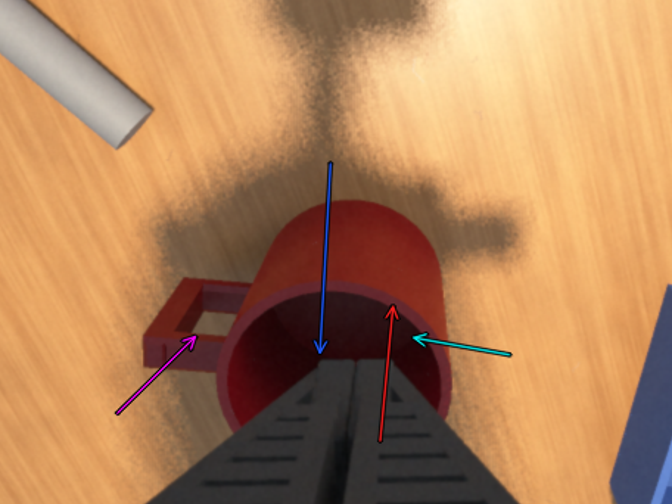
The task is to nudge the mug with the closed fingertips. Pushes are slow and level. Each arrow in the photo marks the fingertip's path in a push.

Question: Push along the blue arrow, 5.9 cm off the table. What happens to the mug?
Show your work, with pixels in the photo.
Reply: The push goes from (330, 163) to (319, 352).
In the photo, it goes mostly down.
The center of mass is at (330, 321). Projected to the push's height, it's at (324, 350).
The push's line passes through the center of mass.
Pushing down, through the center of mass, slides it with almost no turn.
Answer: It slides along with almost no turn.
